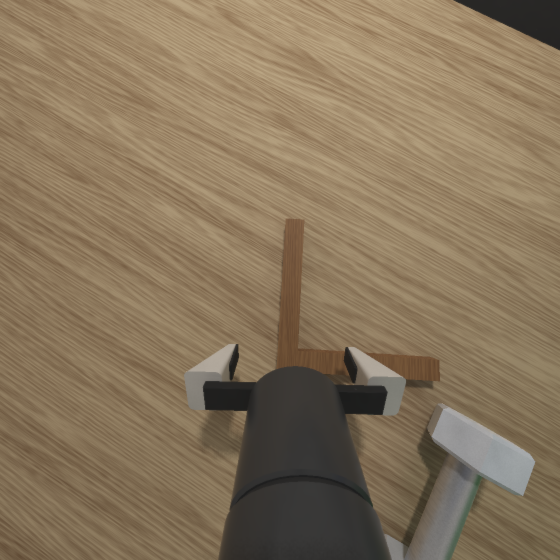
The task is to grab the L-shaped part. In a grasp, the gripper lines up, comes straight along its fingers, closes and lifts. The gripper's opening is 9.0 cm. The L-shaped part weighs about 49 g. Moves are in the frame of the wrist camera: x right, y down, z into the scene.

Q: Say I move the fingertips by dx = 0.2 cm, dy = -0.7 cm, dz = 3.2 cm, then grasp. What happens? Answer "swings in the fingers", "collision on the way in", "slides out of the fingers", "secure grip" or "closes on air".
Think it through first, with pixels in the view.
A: Open fingertips: [246, 333] and [336, 335]
Their height above the table: 1.2 cm
Way in: clear.
The fingers overlap it by 0.5 cm from their tips.
Width at the pads: 1.9 cm
Once gripped, the pads press on it head-on.
Weight: about 49 g
Center of mass: [325, 325]
The pads can hold that.
Answer: secure grip
